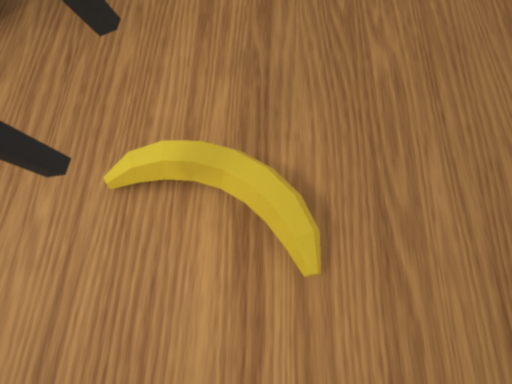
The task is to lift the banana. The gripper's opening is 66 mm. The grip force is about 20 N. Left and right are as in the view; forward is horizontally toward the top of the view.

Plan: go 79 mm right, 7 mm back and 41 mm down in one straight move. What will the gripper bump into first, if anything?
Nothing
